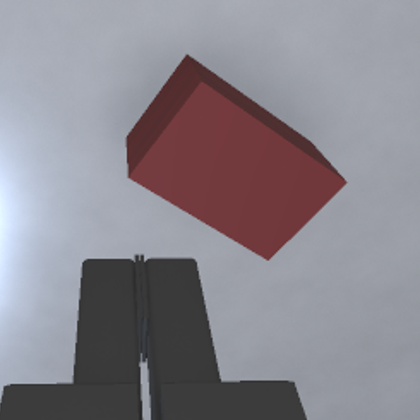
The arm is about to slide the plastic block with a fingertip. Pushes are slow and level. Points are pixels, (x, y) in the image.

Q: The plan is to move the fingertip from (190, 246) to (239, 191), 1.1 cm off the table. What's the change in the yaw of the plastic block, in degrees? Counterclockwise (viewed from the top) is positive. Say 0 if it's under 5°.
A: 25
